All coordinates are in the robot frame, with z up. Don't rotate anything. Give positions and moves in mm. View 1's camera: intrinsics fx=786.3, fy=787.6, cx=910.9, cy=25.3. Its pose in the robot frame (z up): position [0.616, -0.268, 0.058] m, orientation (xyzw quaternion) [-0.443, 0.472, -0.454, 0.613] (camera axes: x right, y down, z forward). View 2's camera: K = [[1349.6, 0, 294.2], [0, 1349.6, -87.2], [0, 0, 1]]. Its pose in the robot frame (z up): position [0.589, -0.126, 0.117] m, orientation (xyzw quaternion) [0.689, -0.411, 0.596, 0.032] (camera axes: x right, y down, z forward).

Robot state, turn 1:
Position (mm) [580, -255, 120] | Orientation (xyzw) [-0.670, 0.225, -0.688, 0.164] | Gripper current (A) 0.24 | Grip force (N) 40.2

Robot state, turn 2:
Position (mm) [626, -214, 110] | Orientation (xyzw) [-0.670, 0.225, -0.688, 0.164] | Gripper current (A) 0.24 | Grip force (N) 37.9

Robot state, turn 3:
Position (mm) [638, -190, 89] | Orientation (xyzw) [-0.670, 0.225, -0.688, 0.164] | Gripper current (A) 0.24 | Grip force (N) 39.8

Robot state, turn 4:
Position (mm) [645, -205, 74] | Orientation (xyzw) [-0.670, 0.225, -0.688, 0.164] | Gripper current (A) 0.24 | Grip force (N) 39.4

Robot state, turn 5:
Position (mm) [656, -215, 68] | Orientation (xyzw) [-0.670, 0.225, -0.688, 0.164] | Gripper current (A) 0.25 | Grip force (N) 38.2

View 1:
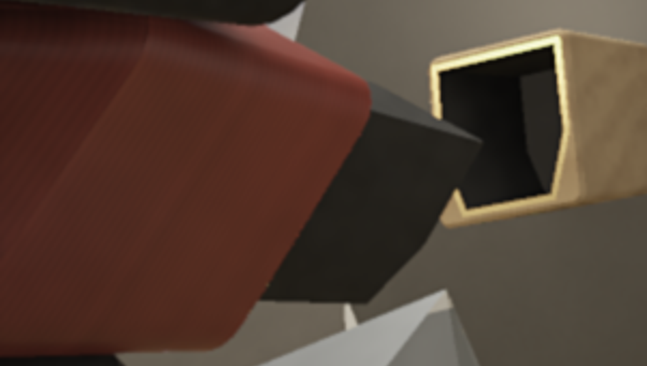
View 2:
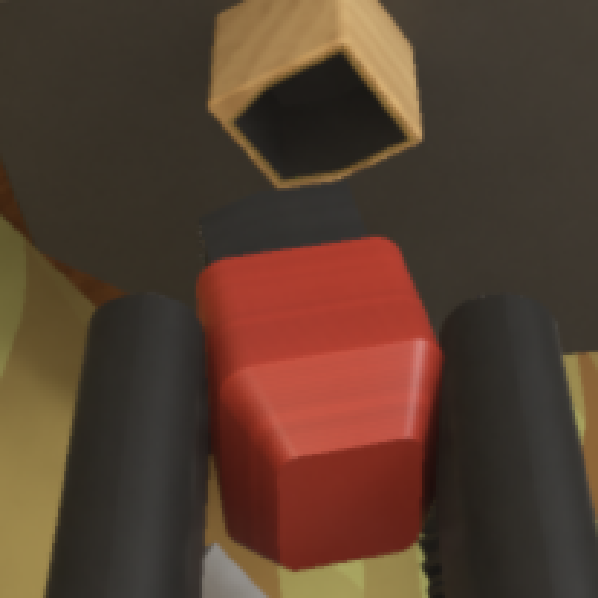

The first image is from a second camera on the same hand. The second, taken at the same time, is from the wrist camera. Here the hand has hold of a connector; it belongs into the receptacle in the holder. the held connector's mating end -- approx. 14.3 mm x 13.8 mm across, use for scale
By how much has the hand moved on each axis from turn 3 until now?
[18, -25, -21]

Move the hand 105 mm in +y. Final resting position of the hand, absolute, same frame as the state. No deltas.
[656, -110, 68]

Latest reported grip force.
38.2 N

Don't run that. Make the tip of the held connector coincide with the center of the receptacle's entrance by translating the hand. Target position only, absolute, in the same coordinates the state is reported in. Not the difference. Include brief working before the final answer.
Now at [656, -215, 68]
Move by [14, -1, 5]
x: 656 + 14 = 670
y: -215 - 1 = -216
z: 68 + 5 = 73
Answer: [670, -216, 73]
